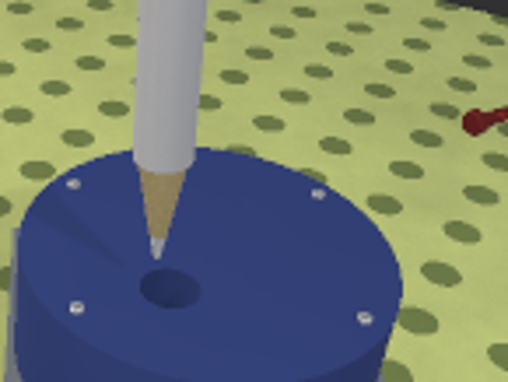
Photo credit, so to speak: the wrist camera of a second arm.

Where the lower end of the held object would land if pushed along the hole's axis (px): (152, 289)
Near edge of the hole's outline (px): (167, 308)
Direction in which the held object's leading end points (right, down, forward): [0.00, 0.83, 0.56]
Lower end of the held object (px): (156, 258)
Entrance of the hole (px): (170, 288)
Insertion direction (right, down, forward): [-0.06, 0.83, 0.55]

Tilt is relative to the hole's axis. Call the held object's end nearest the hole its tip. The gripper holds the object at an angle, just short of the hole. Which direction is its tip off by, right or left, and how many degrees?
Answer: Right, 3 degrees

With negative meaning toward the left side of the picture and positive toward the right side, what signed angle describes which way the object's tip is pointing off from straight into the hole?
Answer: +3°

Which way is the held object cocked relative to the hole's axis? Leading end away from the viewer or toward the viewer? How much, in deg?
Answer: Away, 1°
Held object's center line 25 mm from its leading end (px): (161, 190)

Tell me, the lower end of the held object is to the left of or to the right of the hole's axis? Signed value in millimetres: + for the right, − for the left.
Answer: -5.4

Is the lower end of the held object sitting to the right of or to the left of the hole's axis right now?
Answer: Left
